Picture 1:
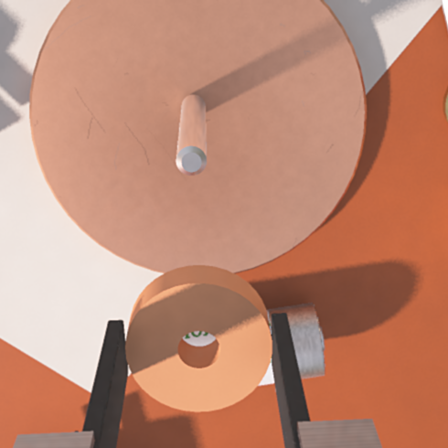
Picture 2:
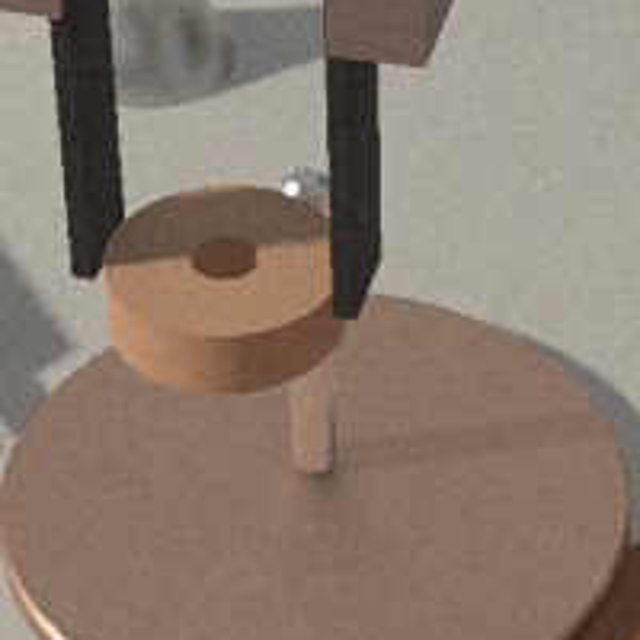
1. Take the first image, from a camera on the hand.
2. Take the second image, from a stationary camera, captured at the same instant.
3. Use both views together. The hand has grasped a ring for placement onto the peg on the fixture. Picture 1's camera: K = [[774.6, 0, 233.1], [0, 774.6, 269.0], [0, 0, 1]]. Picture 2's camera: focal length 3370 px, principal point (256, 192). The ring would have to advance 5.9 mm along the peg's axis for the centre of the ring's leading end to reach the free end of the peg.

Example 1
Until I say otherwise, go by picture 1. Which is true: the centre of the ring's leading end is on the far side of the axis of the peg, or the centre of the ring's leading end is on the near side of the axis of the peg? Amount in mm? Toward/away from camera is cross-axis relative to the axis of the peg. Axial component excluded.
42.6 mm to the far side

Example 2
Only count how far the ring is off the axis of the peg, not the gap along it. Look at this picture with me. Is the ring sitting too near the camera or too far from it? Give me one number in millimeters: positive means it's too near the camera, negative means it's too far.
-42.6 mm

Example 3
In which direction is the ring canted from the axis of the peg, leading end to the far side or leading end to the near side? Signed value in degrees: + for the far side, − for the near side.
0.9

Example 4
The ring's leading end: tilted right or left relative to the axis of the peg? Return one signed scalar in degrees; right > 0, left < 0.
0.3

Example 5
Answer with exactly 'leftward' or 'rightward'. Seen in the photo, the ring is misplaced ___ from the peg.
rightward

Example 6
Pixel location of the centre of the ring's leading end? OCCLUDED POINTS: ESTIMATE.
(199, 328)

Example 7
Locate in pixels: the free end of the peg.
(191, 162)

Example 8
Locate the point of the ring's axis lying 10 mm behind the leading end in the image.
(199, 347)

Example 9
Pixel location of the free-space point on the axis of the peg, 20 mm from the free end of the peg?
(190, 188)

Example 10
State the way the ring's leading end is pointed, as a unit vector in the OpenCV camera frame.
[-0.03, -0.40, 0.92]

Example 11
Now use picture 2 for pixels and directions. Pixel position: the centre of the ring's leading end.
(228, 316)

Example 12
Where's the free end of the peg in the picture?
(304, 176)

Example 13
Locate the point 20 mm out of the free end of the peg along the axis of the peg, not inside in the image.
(300, 76)

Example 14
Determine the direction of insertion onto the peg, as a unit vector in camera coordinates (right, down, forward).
[0.04, 0.79, 0.62]

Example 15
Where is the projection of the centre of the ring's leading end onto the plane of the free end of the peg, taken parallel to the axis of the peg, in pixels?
(229, 346)

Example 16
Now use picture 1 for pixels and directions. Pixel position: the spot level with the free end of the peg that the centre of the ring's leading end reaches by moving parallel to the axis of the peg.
(199, 317)
